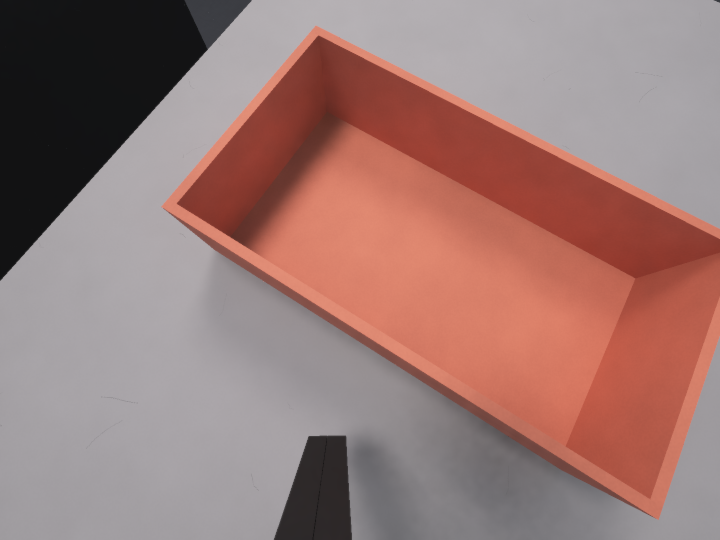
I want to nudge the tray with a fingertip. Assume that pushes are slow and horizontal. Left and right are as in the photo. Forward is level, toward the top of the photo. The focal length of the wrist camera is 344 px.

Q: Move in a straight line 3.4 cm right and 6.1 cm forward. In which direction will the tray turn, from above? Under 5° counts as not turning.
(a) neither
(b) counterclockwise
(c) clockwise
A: a

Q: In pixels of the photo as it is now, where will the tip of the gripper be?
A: (417, 280)
